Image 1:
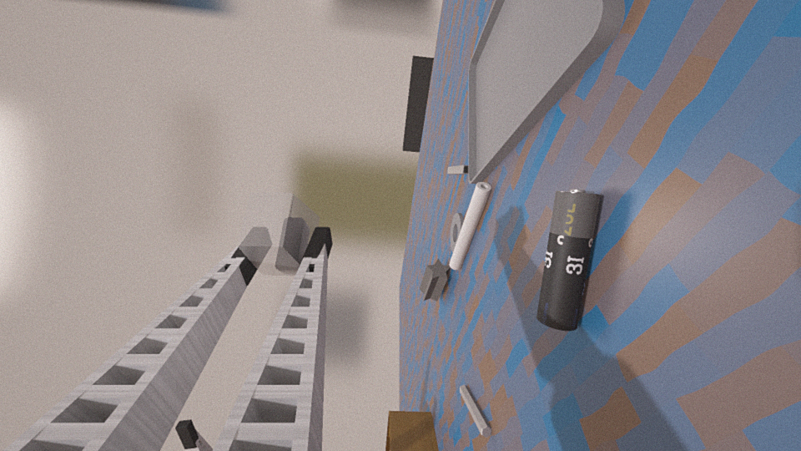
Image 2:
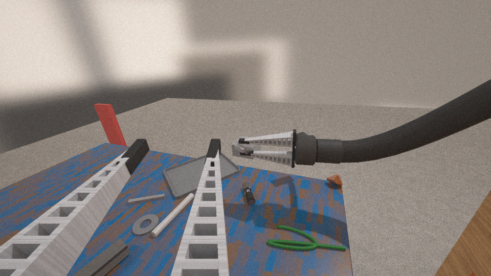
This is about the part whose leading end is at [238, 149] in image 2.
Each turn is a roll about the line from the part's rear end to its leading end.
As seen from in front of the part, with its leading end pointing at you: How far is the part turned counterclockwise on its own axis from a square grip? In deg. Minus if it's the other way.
1
